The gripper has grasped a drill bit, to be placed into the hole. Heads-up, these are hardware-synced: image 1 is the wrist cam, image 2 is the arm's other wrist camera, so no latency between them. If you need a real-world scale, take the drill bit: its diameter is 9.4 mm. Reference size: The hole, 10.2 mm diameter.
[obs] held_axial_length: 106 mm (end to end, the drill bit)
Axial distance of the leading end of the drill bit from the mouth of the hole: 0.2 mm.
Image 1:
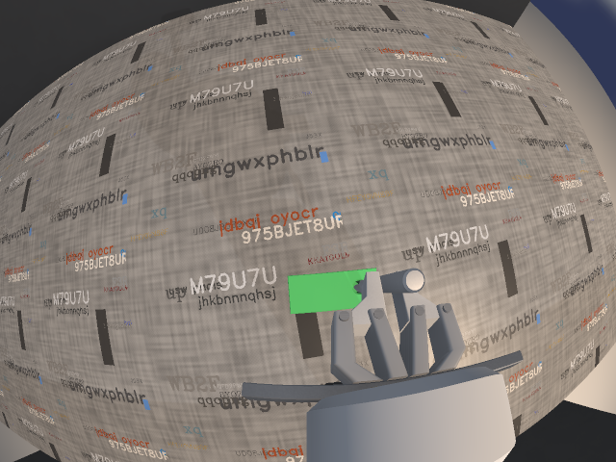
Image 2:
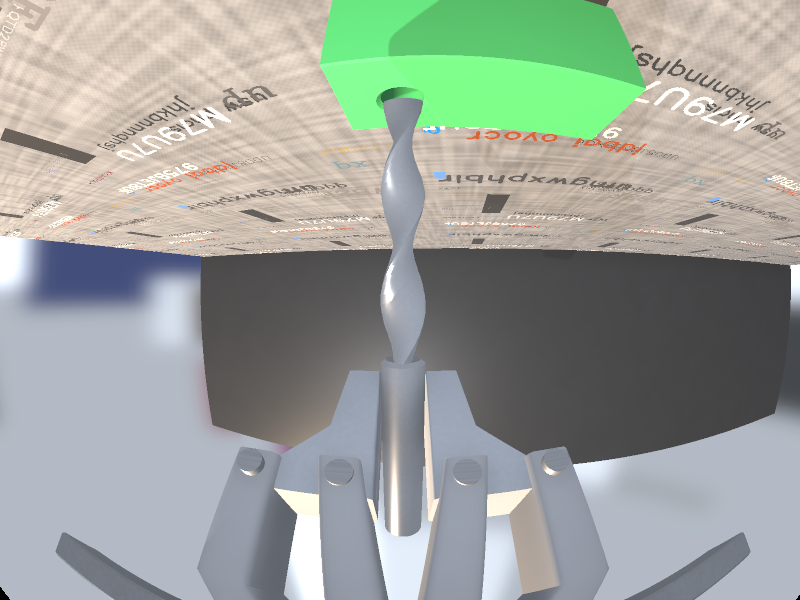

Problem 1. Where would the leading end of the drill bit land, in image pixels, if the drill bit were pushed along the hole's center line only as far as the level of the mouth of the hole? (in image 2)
[403, 102]
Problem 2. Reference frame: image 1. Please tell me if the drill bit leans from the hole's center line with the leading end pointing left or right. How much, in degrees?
0°
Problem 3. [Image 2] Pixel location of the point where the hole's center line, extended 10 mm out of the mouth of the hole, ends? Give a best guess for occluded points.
[402, 137]
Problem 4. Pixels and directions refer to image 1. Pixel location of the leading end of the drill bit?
[359, 286]
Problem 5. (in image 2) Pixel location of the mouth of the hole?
[402, 101]
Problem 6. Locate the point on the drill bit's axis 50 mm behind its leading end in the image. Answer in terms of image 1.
[376, 284]
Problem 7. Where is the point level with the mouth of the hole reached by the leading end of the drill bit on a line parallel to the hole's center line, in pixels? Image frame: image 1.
[359, 286]
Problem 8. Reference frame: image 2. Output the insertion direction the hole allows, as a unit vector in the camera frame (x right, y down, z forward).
[0.01, -1.00, -0.01]
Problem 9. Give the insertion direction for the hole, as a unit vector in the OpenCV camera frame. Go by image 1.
[-0.01, 0.23, 0.97]
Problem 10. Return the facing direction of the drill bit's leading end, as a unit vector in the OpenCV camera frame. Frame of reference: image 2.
[0.00, -1.00, -0.01]
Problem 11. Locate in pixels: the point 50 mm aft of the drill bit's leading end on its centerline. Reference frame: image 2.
[403, 319]
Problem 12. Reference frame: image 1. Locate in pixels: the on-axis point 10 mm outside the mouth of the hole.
[362, 286]
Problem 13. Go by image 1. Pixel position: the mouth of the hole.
[359, 286]
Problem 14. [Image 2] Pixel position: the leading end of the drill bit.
[403, 102]
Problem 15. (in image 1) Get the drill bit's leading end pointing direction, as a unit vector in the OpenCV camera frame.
[0.00, 0.23, 0.97]
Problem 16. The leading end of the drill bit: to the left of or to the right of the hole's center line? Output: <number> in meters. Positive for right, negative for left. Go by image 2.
0.0002
